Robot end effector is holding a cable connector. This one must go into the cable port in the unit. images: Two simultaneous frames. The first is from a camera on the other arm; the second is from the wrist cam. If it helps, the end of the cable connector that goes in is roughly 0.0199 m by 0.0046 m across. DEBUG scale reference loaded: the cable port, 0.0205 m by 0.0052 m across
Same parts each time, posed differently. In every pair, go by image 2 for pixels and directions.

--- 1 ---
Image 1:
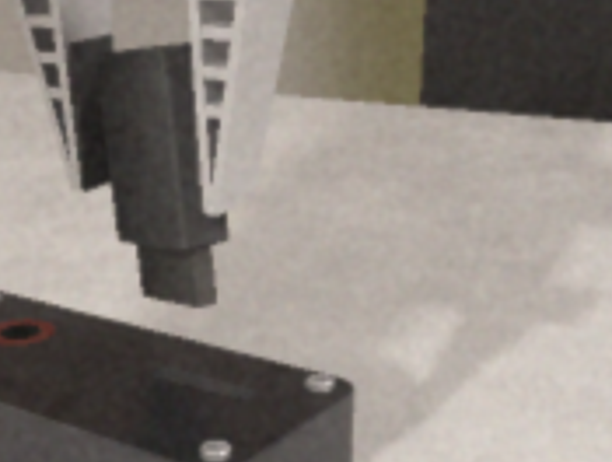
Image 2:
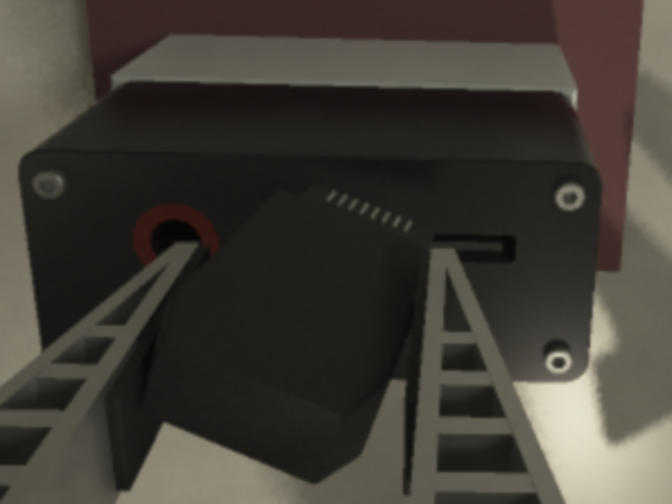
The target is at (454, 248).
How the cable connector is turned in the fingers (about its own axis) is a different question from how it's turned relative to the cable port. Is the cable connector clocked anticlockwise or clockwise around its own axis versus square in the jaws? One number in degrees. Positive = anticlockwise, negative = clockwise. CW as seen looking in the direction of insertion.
-18
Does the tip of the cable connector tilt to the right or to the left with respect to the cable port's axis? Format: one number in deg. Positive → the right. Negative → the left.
+9
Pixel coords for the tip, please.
(368, 218)
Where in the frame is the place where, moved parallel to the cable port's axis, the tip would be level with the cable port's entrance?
(376, 189)

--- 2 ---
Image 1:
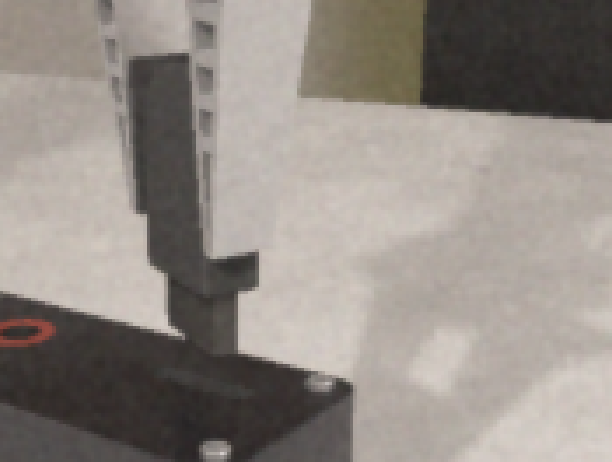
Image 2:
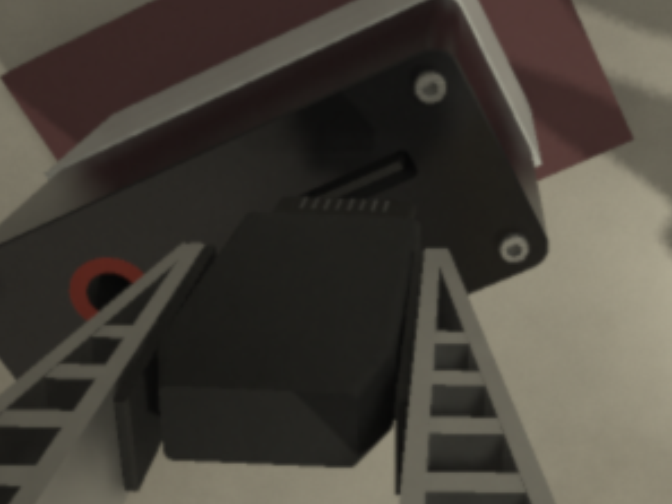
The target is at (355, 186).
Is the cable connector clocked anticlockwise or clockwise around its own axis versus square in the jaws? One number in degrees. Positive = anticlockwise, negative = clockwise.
0
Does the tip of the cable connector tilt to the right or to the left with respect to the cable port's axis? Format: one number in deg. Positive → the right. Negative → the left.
+3
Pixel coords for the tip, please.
(347, 212)
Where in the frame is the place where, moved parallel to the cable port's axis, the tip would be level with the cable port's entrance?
(355, 186)

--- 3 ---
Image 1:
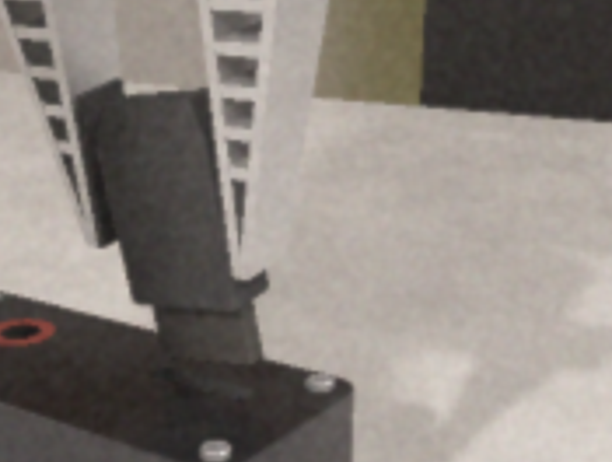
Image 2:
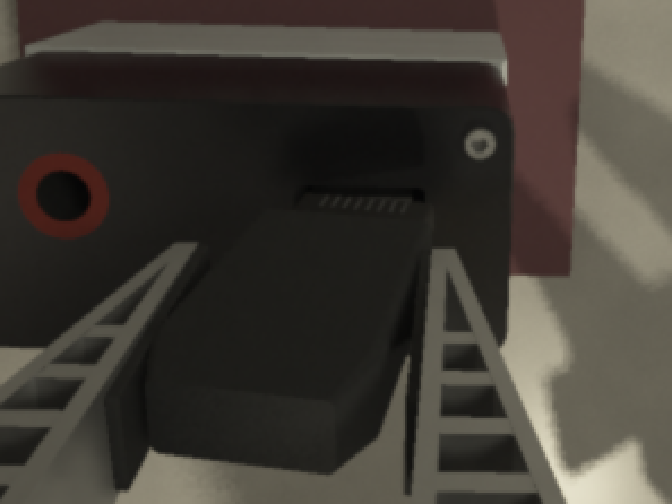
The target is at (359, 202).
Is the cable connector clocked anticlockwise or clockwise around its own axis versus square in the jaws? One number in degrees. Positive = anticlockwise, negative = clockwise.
0
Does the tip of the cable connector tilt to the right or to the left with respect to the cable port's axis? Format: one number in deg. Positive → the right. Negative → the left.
+7
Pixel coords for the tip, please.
(368, 212)
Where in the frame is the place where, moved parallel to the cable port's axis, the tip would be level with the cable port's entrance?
(372, 198)

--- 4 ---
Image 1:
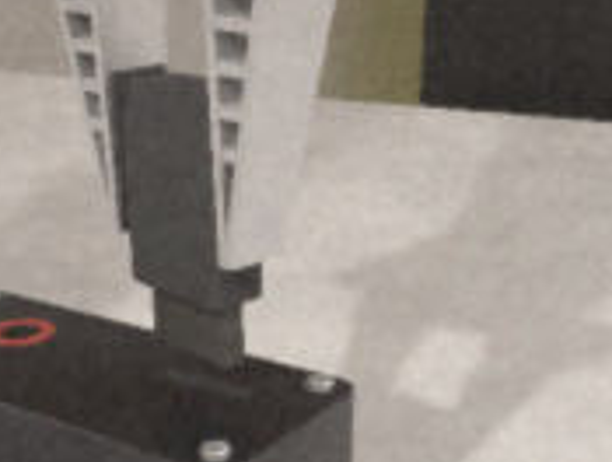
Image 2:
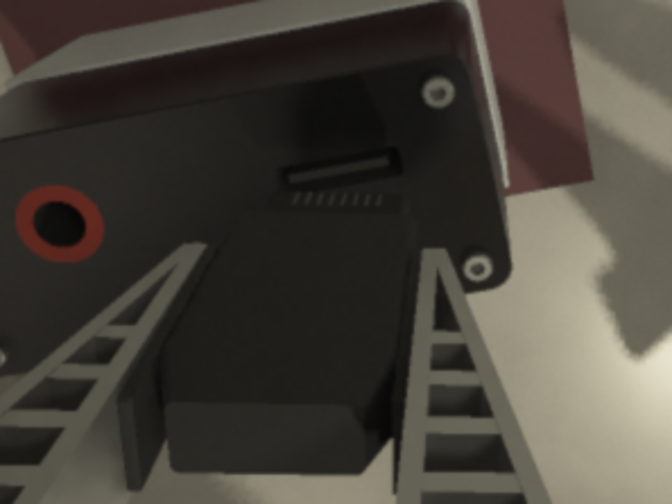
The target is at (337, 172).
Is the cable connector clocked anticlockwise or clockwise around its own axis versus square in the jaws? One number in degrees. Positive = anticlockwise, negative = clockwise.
0
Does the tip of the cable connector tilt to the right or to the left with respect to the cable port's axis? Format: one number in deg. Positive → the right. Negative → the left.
0
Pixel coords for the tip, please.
(340, 206)
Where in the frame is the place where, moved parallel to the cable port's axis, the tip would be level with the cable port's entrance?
(347, 183)
